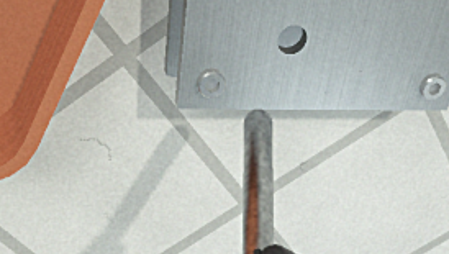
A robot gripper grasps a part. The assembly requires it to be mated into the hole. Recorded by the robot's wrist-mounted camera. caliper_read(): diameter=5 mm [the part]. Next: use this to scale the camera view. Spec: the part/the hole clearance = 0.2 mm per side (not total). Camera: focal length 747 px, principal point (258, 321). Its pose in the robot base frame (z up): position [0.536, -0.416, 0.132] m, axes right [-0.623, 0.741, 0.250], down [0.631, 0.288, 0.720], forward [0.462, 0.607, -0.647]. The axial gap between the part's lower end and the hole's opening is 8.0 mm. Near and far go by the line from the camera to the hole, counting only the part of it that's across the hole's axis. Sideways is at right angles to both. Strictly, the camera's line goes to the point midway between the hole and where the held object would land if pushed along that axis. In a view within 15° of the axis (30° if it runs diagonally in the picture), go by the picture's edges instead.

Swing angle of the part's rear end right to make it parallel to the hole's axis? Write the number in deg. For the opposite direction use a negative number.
+20

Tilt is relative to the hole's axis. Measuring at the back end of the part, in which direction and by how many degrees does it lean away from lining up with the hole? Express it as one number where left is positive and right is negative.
+20°

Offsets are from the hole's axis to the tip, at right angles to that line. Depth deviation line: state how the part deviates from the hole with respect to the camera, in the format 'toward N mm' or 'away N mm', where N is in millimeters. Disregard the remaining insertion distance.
away 3.9 mm

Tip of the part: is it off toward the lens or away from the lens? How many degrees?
Toward the lens, 9°

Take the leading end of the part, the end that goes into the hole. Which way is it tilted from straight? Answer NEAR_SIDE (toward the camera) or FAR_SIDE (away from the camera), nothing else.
NEAR_SIDE

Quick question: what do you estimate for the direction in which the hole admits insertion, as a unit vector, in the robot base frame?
[0.00, 0.00, -1.00]

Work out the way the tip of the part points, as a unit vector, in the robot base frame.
[-0.36, 0.01, -0.93]

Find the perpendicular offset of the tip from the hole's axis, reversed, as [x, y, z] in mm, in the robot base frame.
[-11.6, 1.0, 0.0]

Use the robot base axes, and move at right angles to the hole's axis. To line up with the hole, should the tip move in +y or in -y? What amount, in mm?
+y, 1.0 mm

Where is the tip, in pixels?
(258, 112)

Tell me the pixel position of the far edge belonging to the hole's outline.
(298, 52)

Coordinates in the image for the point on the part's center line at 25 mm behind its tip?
(258, 235)

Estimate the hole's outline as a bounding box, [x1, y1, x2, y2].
[277, 25, 307, 54]

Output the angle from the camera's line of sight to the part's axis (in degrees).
48°

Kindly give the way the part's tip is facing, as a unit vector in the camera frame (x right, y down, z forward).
[0.00, -0.90, 0.44]

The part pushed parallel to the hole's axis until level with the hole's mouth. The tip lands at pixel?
(247, 88)

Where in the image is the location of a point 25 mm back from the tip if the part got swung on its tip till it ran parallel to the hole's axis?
(299, 201)
